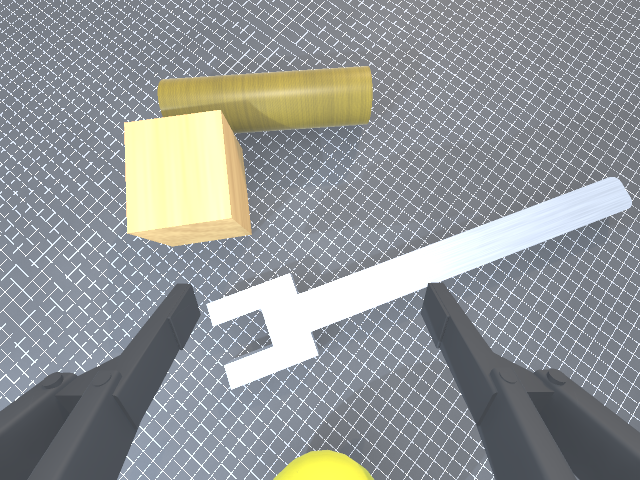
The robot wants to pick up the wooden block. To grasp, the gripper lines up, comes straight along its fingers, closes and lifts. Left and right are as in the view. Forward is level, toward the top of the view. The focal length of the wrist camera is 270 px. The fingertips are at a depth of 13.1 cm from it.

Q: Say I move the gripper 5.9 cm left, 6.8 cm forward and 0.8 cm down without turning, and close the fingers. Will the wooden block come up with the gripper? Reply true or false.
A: true

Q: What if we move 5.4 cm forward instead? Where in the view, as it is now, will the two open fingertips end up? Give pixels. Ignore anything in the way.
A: [205, 193] and [416, 193]

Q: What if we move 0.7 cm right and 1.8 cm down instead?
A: [224, 298] and [423, 297]

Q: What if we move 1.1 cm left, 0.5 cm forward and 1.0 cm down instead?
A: [185, 289] and [396, 288]

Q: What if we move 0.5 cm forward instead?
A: [197, 290] and [423, 288]

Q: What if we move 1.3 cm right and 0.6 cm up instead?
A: [219, 300] and [457, 299]
